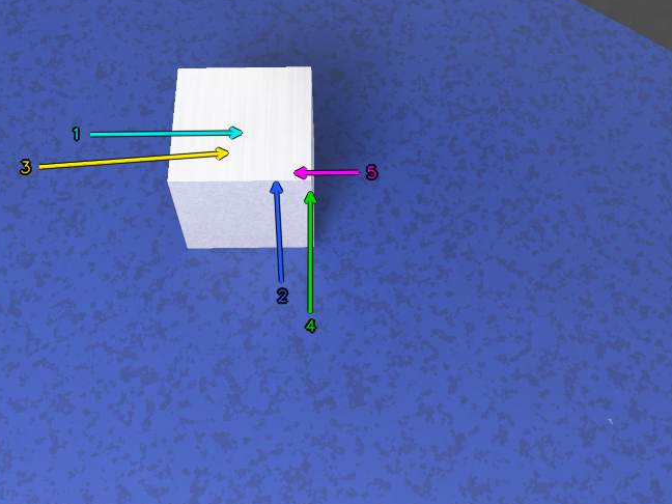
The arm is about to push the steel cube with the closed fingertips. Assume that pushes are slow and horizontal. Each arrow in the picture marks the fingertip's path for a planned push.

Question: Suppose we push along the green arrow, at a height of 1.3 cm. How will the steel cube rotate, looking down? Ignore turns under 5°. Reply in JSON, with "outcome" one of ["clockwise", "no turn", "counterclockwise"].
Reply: {"outcome": "counterclockwise"}
